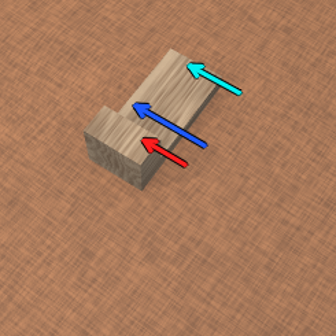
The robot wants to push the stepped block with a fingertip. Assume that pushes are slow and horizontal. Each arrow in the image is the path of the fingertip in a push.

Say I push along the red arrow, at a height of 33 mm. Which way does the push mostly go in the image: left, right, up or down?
left

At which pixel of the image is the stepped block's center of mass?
(146, 125)

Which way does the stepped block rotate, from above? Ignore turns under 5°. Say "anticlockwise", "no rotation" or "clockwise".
clockwise
